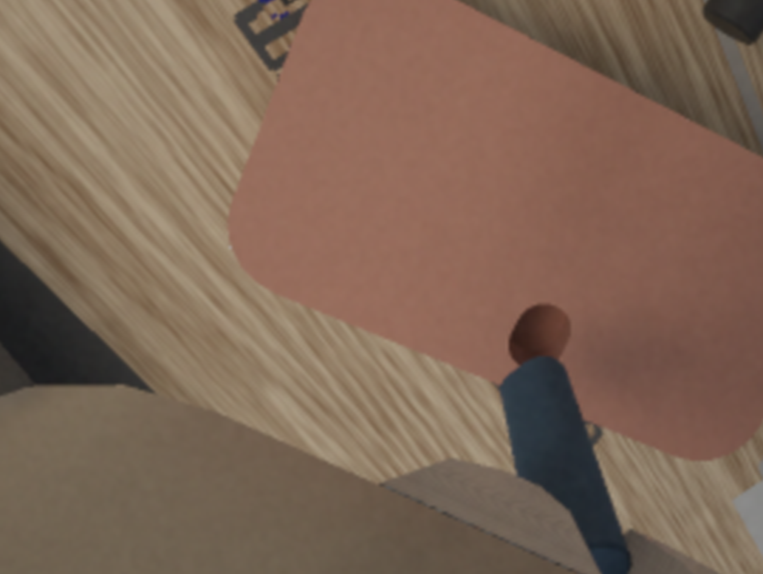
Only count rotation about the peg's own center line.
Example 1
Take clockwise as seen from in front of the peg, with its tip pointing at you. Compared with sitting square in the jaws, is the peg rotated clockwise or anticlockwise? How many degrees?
30° anticlockwise

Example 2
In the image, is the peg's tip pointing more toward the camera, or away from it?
Away

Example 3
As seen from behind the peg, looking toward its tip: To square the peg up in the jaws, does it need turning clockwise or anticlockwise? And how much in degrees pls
30° anticlockwise
